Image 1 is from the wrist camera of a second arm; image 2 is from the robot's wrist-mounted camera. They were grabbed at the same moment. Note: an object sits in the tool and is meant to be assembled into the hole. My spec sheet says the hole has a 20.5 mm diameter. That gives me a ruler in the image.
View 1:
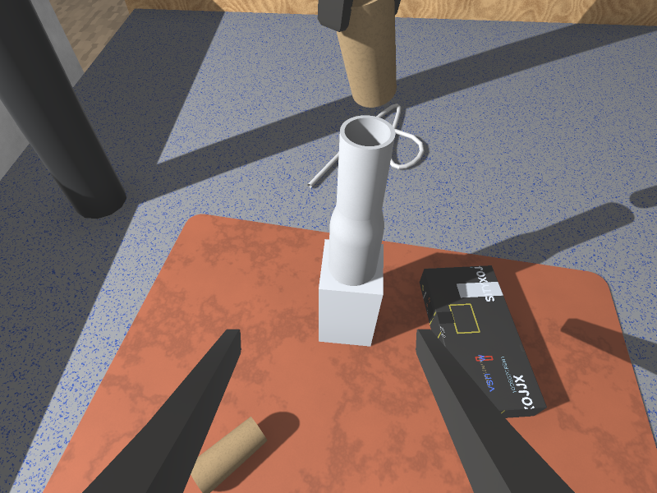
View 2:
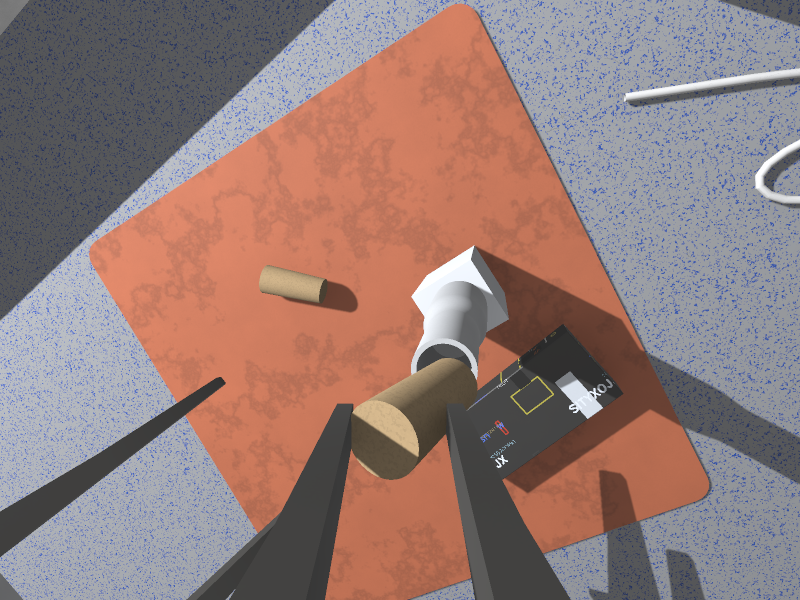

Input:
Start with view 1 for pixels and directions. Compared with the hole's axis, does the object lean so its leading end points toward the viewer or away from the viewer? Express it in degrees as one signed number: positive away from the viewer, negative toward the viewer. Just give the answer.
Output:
15.8
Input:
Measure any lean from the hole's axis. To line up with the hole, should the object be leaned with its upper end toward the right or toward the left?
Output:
Its upper end should be leaned toward the right.
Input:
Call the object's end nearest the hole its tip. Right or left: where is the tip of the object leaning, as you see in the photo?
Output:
right
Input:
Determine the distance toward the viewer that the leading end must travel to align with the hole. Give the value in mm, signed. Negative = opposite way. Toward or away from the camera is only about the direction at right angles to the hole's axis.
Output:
4.2
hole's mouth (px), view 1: [367, 131]
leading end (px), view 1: [374, 90]
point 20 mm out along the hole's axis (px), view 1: [372, 89]
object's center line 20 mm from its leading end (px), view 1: [368, 49]
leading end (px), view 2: [451, 384]
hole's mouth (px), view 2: [443, 370]
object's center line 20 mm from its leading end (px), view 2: [424, 406]
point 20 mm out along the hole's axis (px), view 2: [438, 391]
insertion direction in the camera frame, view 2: [0.17, -0.21, 0.96]
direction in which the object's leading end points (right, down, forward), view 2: [0.48, -0.17, 0.86]
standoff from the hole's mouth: 17.6 mm
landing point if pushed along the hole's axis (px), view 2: [454, 366]
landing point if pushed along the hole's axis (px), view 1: [369, 126]
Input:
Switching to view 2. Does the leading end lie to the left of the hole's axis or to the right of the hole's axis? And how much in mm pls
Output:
3.6 mm right
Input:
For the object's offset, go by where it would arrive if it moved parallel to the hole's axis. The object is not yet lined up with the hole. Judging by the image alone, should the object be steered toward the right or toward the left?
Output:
Toward the left
